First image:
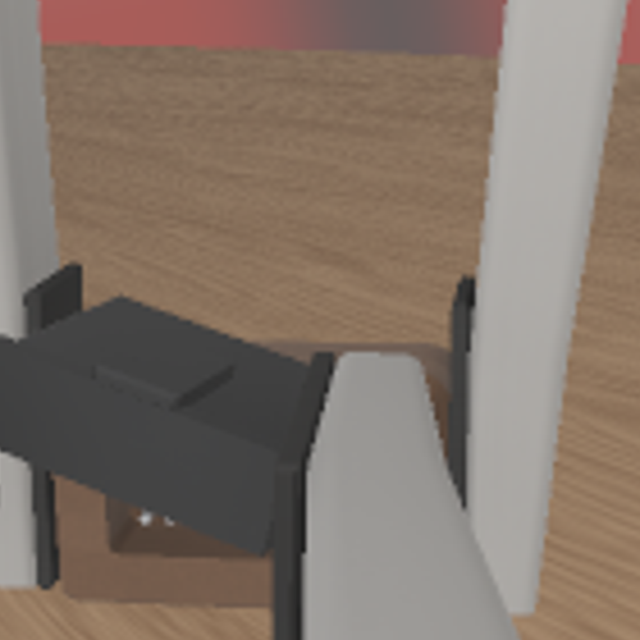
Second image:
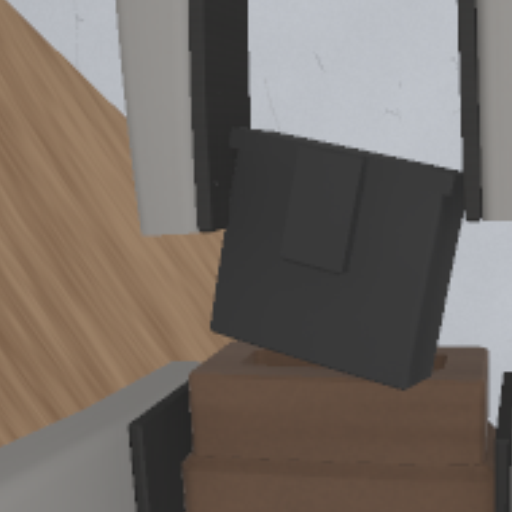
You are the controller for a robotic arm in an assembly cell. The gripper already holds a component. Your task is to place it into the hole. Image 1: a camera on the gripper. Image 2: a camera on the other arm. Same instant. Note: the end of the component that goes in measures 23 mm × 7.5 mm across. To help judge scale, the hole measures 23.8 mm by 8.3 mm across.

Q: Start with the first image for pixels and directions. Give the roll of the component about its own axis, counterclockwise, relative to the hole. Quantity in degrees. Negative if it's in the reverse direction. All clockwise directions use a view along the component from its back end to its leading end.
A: -16
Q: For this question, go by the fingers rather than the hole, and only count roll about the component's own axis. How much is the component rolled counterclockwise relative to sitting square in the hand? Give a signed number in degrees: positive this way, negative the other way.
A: -13
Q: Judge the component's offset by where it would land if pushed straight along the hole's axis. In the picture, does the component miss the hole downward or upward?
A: It misses upward in the picture.
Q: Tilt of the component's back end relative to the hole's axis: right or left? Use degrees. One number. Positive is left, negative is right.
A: 11
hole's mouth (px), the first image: (236, 515)
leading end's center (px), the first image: (227, 378)
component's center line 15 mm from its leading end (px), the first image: (155, 424)
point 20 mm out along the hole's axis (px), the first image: (188, 600)
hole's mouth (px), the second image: (344, 359)
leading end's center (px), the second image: (318, 354)
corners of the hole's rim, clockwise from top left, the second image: (237, 364), (256, 349), (448, 354), (443, 370)
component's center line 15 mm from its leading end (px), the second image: (343, 211)
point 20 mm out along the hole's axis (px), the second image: (343, 187)
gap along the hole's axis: 3.6 mm
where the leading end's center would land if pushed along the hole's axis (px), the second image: (319, 388)
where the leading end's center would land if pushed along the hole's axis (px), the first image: (235, 367)
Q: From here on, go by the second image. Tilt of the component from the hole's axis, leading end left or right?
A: left
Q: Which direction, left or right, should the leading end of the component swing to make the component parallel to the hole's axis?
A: right
